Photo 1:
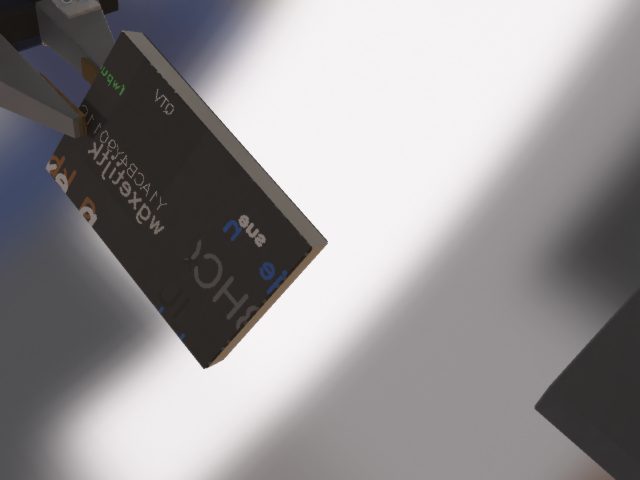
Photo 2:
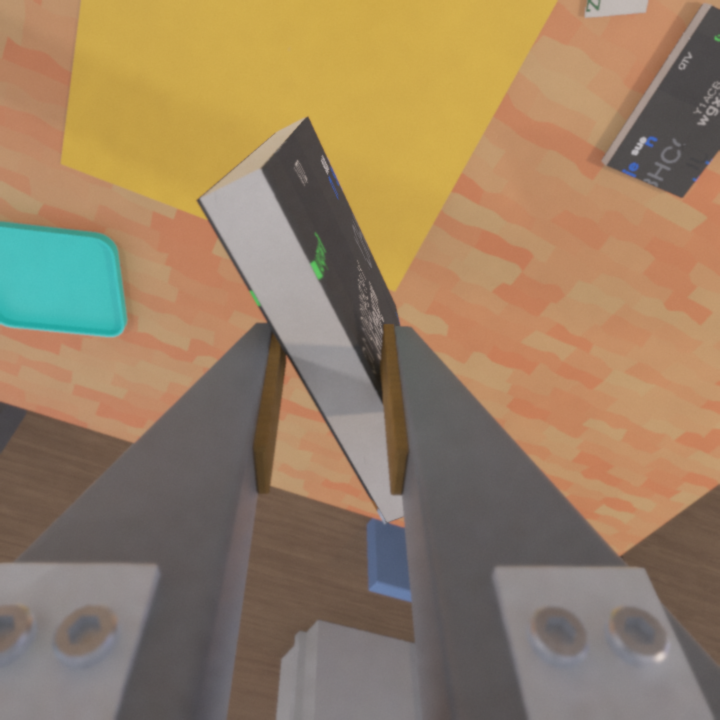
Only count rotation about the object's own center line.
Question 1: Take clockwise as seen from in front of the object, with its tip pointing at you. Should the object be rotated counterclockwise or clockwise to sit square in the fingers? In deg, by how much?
counterclockwise, 27.1°
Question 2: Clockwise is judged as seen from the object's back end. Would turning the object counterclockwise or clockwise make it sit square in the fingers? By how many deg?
clockwise, 27.1°
